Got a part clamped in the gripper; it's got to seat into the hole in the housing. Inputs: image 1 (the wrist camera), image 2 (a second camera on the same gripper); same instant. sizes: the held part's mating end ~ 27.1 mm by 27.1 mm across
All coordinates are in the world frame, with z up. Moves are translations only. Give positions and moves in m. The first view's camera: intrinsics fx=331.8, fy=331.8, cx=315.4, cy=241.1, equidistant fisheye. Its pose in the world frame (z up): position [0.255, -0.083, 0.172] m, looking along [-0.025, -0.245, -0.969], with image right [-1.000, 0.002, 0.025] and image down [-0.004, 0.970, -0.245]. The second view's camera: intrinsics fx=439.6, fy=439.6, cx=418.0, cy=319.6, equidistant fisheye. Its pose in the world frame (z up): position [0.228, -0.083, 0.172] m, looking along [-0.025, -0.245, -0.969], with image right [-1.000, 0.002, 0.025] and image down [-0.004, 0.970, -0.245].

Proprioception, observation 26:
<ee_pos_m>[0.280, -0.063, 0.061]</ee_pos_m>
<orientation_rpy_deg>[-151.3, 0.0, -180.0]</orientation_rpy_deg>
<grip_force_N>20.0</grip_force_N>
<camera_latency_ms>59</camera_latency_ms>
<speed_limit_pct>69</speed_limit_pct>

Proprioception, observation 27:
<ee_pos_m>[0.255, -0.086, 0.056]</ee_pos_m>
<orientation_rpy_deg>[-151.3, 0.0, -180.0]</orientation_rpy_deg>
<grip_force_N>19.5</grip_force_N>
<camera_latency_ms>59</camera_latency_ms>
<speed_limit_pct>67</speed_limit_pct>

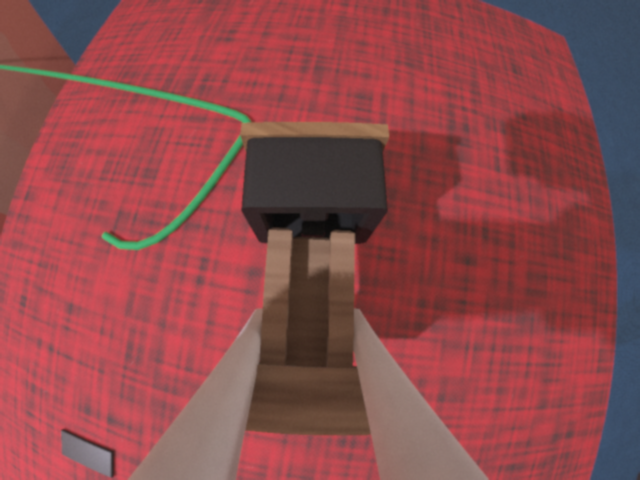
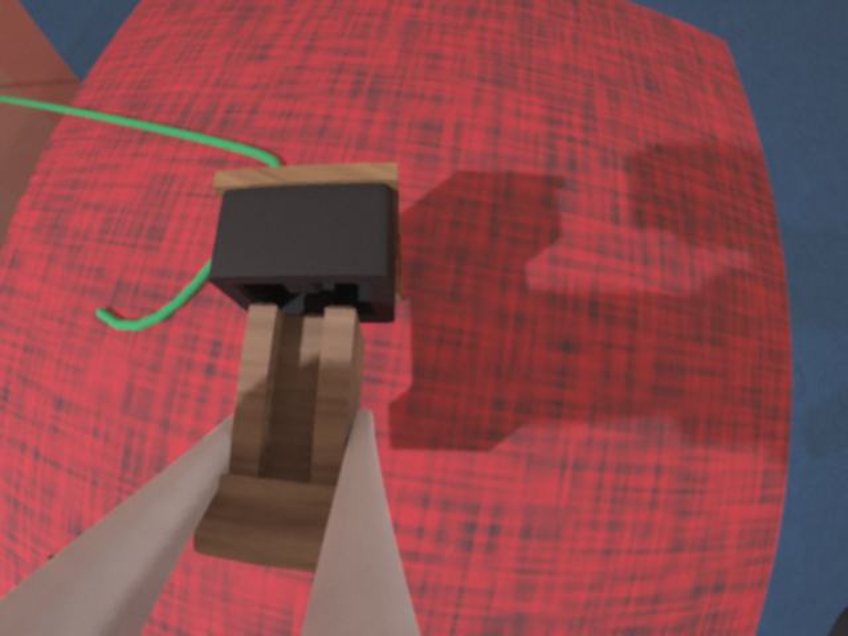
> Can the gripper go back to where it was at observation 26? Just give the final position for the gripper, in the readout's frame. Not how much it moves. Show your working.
Now at [0.255, -0.086, 0.056]
Move by [0.025, 0.023, 0.005]
x: 0.255 + 0.025 = 0.280
y: -0.086 + 0.023 = -0.063
z: 0.056 + 0.005 = 0.061
So: [0.280, -0.063, 0.061]
